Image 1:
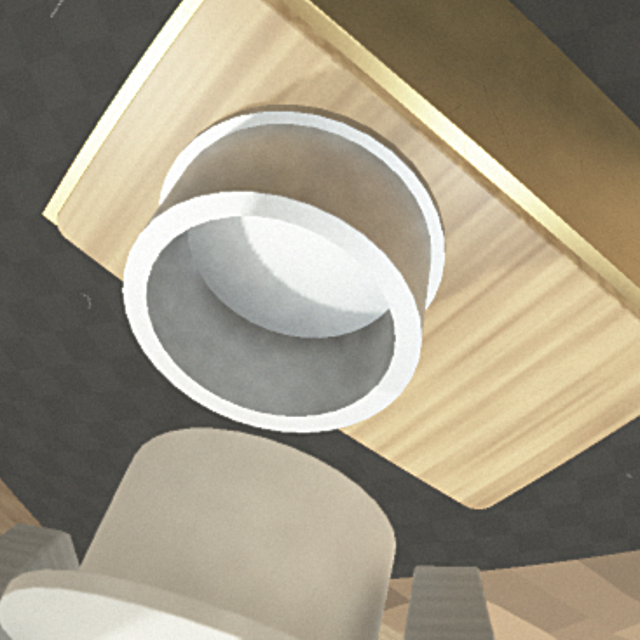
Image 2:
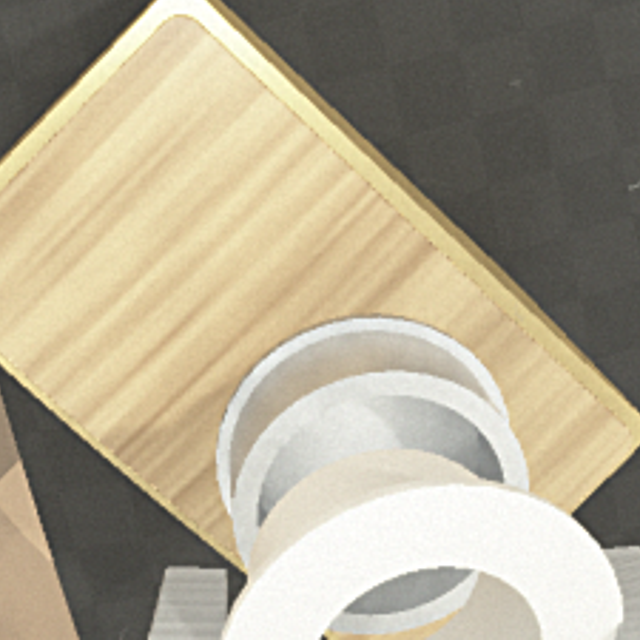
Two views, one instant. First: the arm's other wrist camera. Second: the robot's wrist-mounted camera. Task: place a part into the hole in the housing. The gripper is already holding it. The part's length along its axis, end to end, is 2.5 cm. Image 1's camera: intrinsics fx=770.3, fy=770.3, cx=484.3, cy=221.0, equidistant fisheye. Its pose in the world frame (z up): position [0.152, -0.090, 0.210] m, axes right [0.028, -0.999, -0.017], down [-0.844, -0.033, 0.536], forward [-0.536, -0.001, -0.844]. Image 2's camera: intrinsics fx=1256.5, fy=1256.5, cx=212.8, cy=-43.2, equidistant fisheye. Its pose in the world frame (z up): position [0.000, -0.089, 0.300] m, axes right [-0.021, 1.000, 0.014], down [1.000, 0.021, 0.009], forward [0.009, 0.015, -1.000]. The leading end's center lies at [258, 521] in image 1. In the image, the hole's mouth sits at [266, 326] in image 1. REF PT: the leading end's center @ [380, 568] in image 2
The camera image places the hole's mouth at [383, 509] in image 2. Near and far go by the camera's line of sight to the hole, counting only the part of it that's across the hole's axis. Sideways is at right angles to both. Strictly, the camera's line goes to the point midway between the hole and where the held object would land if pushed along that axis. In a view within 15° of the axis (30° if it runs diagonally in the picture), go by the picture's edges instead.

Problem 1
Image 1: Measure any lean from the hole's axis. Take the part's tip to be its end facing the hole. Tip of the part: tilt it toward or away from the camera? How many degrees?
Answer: Away, 2°
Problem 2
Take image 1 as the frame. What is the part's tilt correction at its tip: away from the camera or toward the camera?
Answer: The tip needs 2° away from the camera.
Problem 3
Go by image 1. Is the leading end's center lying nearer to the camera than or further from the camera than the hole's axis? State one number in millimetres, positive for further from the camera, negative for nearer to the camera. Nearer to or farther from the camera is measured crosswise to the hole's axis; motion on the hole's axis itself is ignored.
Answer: 3.6
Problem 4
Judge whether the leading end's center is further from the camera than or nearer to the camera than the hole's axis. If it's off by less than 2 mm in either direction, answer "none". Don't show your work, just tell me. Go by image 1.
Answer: further
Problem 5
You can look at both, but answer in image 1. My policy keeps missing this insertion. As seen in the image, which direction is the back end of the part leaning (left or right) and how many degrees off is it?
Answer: Left, 3 degrees
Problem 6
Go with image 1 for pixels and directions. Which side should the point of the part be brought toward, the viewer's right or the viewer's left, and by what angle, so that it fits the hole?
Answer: The viewer's left, 3°
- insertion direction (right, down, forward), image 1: [0.02, -0.54, 0.84]
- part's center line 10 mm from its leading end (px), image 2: [398, 606]
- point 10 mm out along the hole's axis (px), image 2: [393, 539]
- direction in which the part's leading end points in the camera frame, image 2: [-0.08, 0.00, 1.00]
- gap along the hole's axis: 29.2 mm
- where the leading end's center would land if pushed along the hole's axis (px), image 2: [353, 475]
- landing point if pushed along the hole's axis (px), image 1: [303, 358]
